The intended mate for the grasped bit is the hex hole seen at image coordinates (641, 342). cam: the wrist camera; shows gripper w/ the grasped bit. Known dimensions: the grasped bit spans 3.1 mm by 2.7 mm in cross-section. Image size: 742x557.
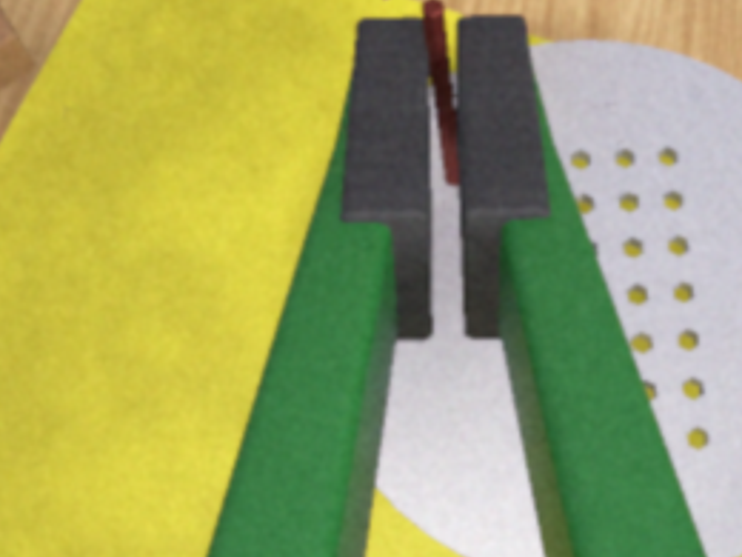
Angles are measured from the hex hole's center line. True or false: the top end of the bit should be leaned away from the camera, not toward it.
False
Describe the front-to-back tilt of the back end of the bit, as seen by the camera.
Leaning away from the camera
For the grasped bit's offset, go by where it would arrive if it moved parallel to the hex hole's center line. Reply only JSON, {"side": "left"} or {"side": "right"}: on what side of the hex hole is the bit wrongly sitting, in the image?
{"side": "left"}
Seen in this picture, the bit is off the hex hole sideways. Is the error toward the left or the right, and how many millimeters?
Toward the left, 31.3 mm
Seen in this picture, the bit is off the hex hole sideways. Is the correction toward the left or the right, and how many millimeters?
Toward the right, 31.3 mm
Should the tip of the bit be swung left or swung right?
It should be swung left.
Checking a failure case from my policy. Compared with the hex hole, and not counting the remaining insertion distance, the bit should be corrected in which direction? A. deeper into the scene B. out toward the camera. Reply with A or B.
B
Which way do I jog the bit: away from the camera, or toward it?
toward
